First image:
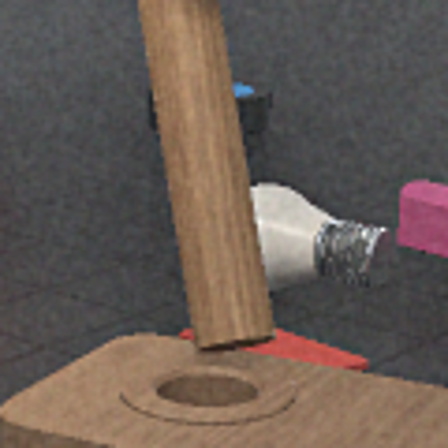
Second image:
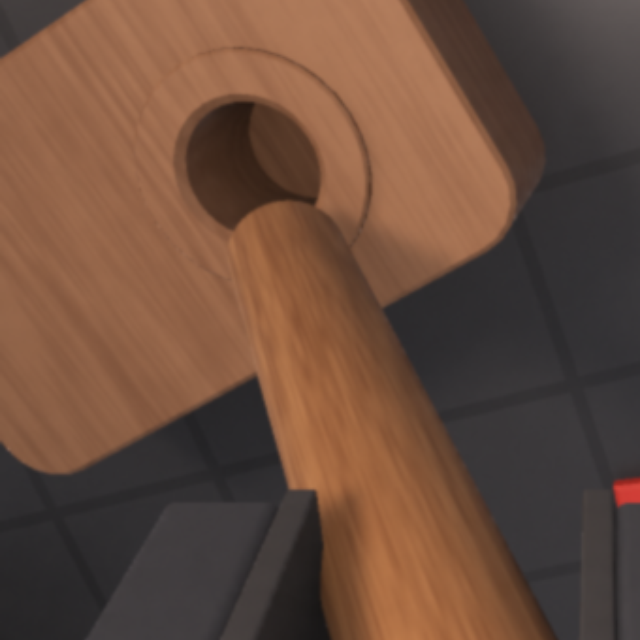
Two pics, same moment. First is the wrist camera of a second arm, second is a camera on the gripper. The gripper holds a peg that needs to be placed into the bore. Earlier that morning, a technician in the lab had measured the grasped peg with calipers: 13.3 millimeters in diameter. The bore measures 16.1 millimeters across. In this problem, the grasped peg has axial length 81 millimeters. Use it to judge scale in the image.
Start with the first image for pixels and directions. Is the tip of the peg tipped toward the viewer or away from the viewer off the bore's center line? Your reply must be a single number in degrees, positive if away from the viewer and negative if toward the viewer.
-26.3
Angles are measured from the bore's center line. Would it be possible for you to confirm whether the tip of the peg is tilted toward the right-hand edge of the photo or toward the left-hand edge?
It is tilted toward the right-hand edge.
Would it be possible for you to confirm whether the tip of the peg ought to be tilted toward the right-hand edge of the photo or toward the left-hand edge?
It ought to be tilted toward the left-hand edge.
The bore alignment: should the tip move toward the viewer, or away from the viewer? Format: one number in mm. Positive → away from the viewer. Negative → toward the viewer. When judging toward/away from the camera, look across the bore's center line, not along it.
-8.9
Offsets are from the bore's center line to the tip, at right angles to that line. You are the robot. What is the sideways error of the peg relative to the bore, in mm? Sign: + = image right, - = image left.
+4.3 mm
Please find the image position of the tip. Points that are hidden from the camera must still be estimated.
(236, 345)
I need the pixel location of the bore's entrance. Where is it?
(208, 386)
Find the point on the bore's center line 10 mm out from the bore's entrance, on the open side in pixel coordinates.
(209, 325)
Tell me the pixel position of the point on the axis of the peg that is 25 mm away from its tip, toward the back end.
(210, 195)
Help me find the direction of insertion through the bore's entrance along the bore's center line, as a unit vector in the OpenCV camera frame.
[-0.01, 0.93, 0.37]
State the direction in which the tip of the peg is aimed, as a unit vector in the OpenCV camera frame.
[0.16, 0.98, -0.09]
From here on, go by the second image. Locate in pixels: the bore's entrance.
(249, 173)
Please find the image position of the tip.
(287, 255)
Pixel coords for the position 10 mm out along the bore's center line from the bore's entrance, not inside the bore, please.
(213, 195)
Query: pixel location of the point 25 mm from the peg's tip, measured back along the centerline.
(325, 350)
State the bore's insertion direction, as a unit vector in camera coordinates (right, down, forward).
[0.10, -0.37, 0.92]
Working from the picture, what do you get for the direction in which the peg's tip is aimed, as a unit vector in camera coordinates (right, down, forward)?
[-0.37, -0.42, 0.83]
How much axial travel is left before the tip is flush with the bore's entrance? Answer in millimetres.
3.8 mm
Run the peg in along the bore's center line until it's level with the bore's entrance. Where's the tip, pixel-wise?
(298, 246)
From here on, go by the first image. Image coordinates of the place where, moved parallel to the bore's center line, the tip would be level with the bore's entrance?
(235, 367)
